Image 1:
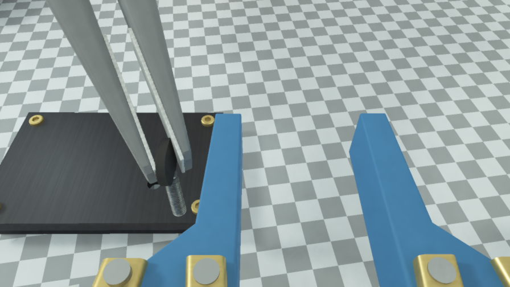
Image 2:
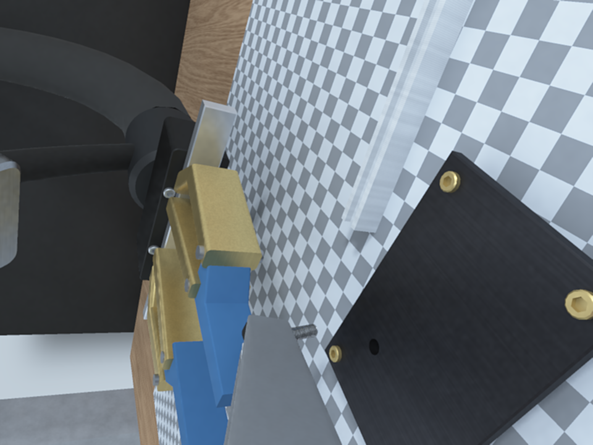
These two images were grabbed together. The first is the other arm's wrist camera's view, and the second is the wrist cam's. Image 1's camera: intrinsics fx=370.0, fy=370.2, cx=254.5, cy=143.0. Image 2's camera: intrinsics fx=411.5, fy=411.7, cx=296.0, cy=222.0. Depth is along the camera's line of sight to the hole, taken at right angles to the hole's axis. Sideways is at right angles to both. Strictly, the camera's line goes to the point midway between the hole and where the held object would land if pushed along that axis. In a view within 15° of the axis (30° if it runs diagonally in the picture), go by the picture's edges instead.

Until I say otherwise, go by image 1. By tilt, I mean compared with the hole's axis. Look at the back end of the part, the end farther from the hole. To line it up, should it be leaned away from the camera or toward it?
Toward it
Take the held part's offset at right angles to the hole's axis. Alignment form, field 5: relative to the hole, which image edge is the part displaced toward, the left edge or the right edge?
Right edge
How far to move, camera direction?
18 mm away from the camera.
